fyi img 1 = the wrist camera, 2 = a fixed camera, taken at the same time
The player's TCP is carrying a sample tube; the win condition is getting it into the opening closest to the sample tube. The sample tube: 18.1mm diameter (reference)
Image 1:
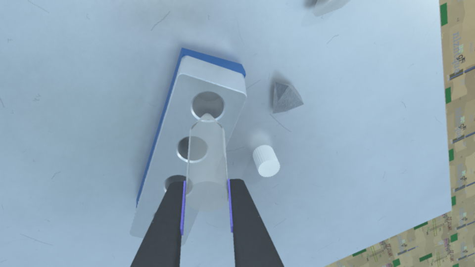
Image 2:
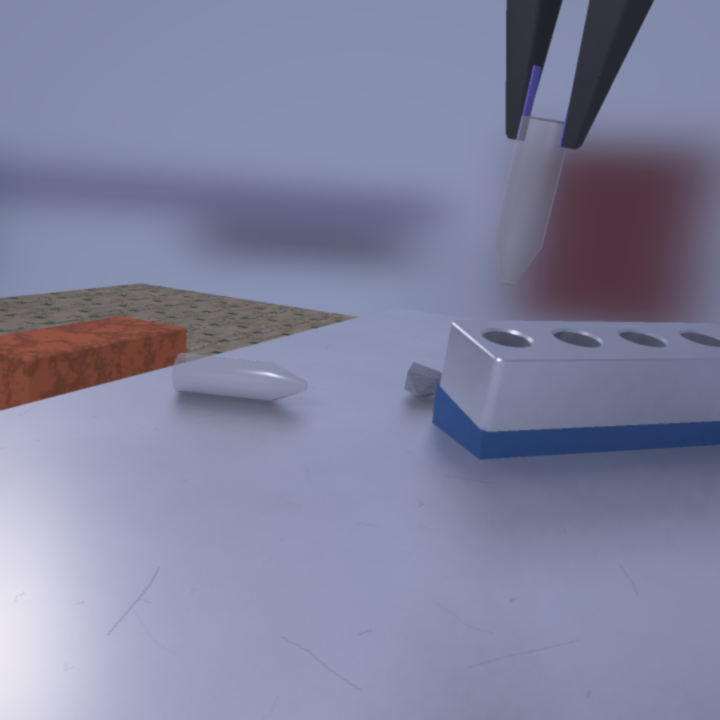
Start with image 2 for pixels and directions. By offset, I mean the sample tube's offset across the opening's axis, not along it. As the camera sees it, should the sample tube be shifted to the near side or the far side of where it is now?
the far side

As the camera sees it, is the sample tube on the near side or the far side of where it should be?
the near side

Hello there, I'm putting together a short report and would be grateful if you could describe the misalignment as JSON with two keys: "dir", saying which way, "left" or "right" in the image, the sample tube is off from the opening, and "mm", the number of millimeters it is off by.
{"dir": "left", "mm": 4}

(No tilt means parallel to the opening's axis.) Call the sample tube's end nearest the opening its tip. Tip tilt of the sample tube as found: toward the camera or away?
As found, the tip is tilted 4° toward the camera.

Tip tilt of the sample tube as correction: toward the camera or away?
As correction, the tip should be tilted 4° away from the camera.

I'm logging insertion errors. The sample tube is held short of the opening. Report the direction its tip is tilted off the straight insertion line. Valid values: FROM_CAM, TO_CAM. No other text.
TO_CAM
